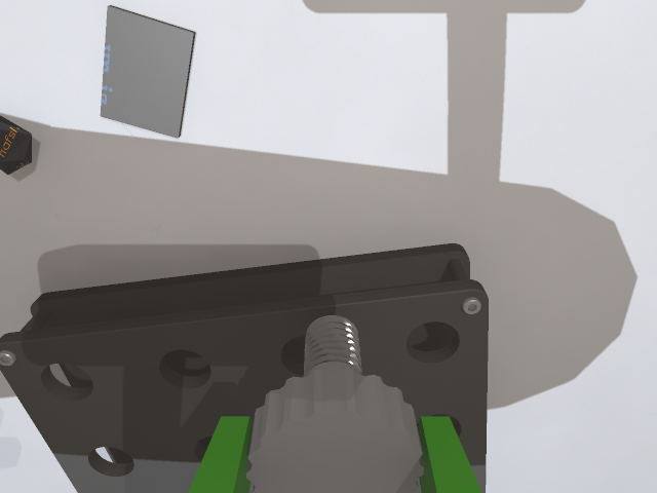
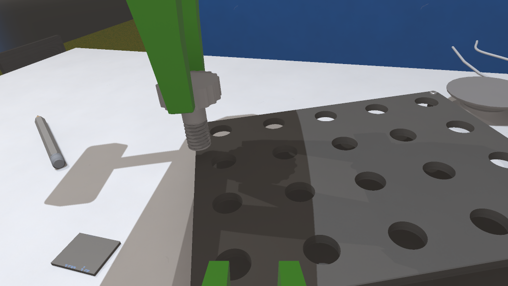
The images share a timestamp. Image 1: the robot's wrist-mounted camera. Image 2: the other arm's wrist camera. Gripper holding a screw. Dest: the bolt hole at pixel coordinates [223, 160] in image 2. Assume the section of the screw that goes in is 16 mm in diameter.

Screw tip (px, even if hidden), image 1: [331, 335]
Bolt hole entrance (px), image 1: [306, 356]
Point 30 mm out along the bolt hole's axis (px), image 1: [301, 431]
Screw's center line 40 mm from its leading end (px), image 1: [335, 450]
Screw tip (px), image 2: [199, 145]
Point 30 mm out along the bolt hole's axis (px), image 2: [217, 121]
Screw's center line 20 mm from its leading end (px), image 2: [194, 118]
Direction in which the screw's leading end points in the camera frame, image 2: [0.08, 0.86, 0.51]
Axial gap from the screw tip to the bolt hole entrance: 8.4 mm
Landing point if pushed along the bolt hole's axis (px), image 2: [201, 155]
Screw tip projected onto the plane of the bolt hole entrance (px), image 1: [331, 317]
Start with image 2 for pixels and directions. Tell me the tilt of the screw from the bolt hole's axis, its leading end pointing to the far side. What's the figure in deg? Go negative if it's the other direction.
-1
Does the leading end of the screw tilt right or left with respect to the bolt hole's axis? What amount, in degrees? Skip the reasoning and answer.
Left, 1°
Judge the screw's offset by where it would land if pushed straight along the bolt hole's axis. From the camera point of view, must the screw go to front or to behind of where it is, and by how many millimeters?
To front, 11.6 mm
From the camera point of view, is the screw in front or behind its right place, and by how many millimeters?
Behind, 11.6 mm
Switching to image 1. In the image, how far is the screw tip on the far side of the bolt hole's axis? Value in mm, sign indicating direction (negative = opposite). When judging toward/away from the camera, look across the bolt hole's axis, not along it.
-16.3
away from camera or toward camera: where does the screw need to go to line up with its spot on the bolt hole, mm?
away from camera, 16.3 mm
